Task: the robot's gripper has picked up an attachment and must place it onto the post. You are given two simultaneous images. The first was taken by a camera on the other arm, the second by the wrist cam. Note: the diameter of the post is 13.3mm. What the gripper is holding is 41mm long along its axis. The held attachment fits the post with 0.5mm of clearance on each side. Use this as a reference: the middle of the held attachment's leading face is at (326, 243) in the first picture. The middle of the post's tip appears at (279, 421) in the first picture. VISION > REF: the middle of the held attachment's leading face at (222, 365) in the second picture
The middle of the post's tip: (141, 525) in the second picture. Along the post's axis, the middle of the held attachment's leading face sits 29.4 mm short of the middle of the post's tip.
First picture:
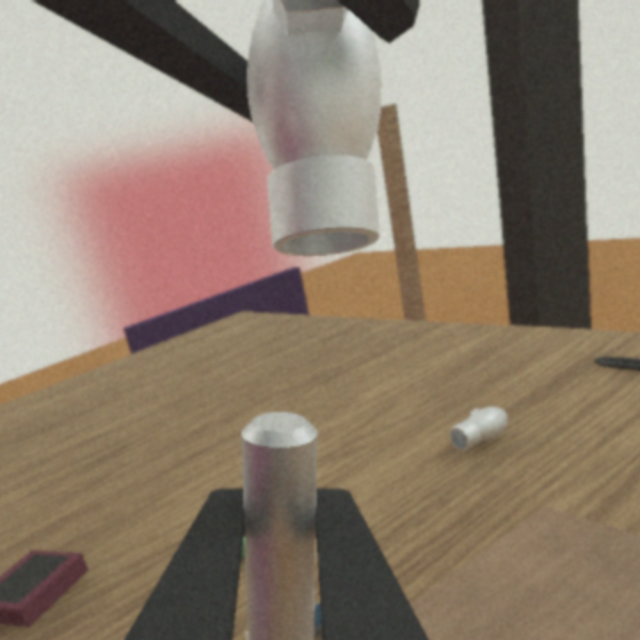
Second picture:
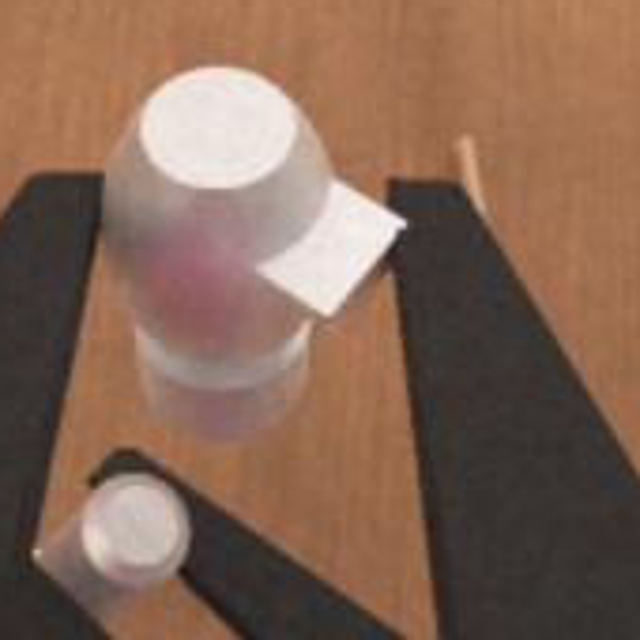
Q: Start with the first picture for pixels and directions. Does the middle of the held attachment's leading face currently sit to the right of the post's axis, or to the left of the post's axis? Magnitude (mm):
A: right, 7.7 mm
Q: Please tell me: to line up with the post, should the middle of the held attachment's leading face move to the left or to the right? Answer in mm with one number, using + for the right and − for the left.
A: -7.7
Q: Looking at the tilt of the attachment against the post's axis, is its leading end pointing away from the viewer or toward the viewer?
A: toward
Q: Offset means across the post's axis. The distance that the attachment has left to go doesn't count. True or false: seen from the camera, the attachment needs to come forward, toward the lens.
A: True
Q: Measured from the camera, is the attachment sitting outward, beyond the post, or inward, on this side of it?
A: Outward
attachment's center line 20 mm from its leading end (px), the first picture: (316, 121)
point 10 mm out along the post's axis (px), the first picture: (279, 366)
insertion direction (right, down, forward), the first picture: [0.00, 0.92, 0.38]
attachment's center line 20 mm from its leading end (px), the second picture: (220, 260)
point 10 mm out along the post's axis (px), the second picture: (164, 503)
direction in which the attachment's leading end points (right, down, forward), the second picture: [0.00, 0.66, 0.75]
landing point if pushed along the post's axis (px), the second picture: (148, 445)
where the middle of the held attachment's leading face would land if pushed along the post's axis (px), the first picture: (322, 410)
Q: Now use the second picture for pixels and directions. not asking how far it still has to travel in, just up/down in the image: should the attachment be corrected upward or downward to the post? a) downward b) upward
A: a
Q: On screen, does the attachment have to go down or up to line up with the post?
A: Down
